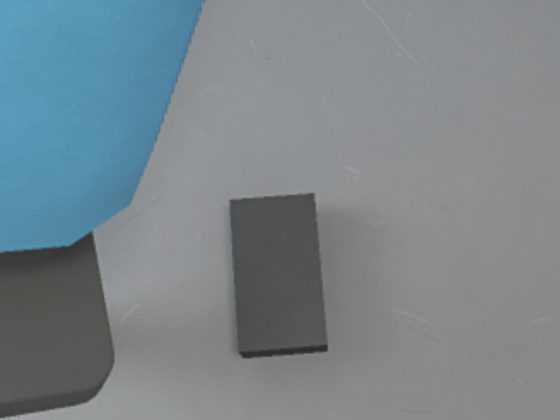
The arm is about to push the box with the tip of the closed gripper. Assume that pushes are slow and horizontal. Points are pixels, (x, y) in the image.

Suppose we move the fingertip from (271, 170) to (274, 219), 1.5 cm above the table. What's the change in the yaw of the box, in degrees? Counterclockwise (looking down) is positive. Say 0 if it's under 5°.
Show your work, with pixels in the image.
In the image, it goes mostly down.
The center of mass is at (278, 276).
The push's line passes through the center of mass.
Pushing down, through the center of mass, slides it with almost no turn.
Answer: 0
